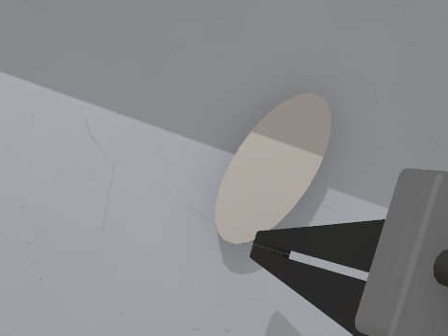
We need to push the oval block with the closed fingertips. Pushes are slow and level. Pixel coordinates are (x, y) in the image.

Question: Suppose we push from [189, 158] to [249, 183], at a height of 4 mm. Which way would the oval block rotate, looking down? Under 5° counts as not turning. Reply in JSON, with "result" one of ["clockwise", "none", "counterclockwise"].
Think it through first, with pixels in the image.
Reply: In the image, it goes mostly right.
The center of mass is at [272, 169].
The push's line passes below the center of mass.
Pushing right, below the center of mass, turns it counterclockwise.
Answer: {"result": "counterclockwise"}
